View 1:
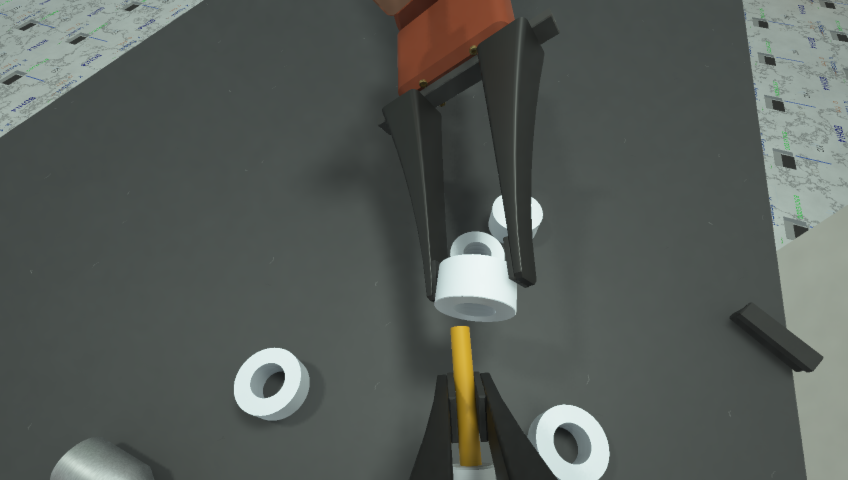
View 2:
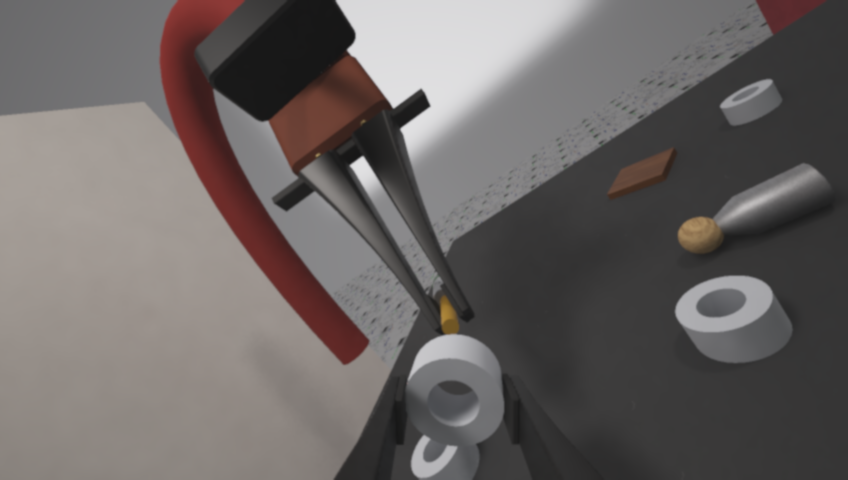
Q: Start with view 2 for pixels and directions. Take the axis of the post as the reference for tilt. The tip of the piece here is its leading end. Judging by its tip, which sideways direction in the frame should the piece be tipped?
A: Left

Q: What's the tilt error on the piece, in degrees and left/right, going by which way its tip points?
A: 8° right

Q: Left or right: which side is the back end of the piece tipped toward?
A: Left

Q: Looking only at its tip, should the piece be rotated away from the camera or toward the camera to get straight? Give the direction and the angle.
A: Away from the camera, 6°

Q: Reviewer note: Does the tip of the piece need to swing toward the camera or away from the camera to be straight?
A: The tip needs to swing 6° away from the camera.

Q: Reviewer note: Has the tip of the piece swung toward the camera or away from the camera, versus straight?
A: The tip has swung 6° toward the camera.

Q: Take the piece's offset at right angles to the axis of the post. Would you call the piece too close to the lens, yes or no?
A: No

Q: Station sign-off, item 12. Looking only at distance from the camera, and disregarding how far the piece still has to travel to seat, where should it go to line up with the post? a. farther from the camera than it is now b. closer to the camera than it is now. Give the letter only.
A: b
